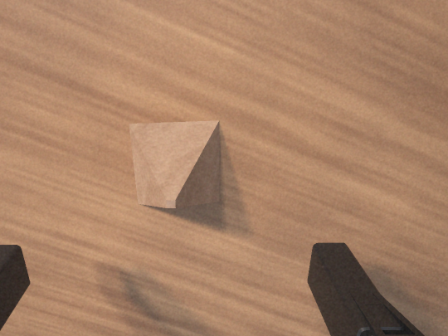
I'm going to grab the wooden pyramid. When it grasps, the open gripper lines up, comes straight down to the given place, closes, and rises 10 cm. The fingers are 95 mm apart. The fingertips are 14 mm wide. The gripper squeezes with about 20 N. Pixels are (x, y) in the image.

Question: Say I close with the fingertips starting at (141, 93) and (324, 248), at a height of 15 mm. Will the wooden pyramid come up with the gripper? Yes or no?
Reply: No
